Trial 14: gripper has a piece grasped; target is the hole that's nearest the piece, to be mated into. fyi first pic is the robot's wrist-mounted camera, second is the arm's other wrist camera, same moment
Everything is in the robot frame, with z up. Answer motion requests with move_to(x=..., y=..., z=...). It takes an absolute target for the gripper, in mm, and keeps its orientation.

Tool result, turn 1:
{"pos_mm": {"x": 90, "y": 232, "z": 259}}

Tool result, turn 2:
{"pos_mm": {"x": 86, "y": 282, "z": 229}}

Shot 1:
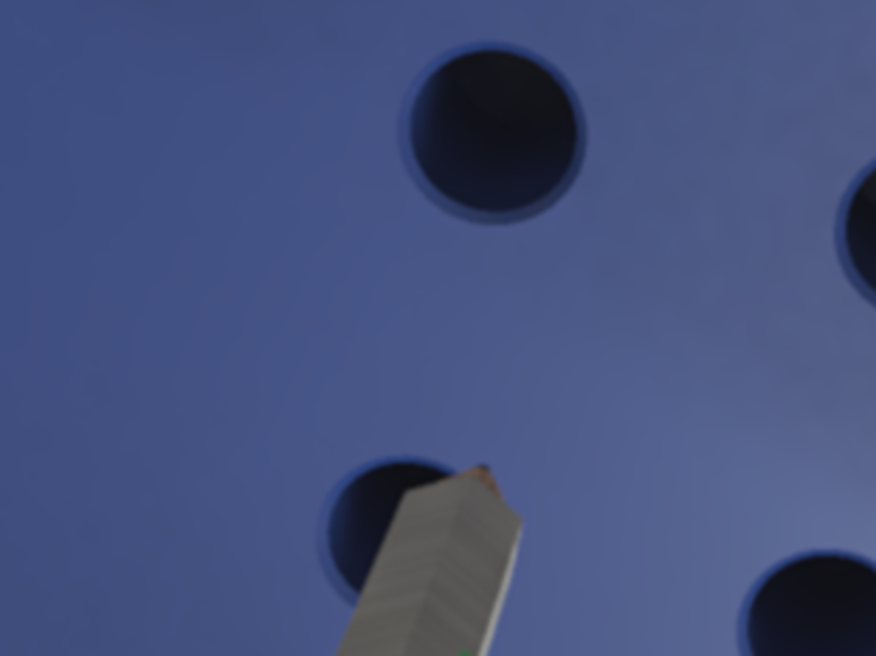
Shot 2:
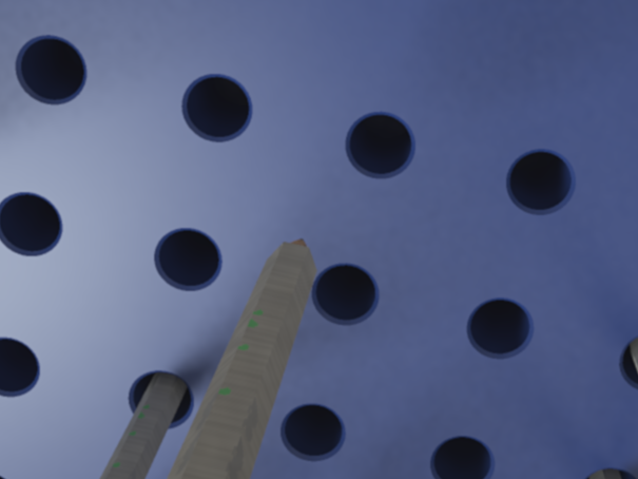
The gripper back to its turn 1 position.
move_to(x=90, y=232, z=259)
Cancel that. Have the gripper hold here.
move_to(x=86, y=282, z=229)
